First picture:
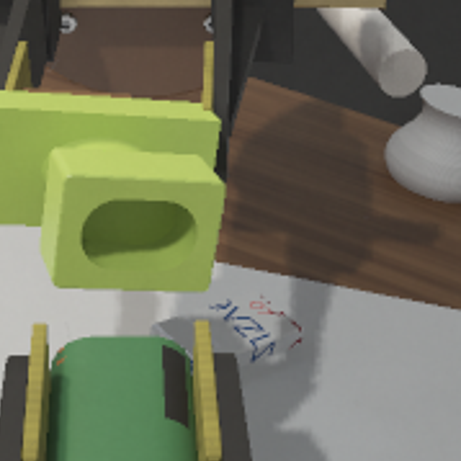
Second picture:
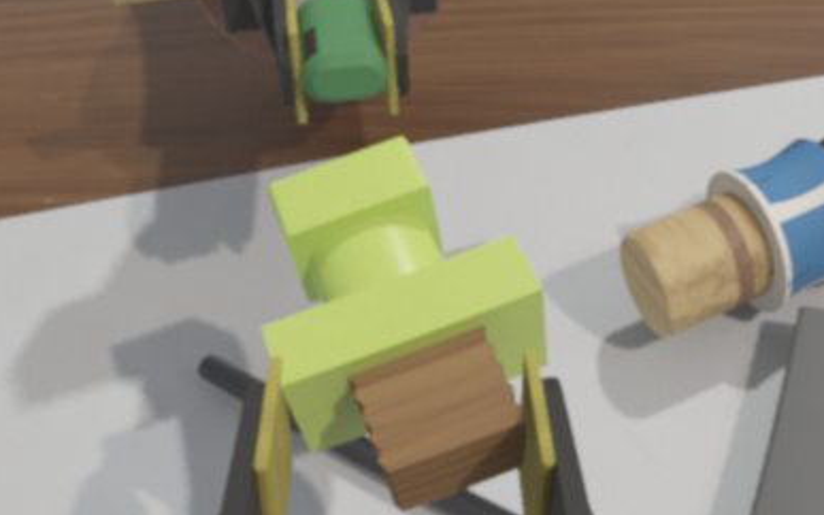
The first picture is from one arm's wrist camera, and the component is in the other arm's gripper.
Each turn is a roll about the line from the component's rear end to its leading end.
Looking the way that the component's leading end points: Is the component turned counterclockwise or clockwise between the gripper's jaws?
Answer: counterclockwise

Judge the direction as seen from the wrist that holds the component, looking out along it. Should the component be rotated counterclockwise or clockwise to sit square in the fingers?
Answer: clockwise

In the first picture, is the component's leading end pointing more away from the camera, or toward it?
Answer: toward

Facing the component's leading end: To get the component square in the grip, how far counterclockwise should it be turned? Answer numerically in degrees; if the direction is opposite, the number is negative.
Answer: +8

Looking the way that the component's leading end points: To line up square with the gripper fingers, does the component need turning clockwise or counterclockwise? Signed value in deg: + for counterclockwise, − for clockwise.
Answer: -8
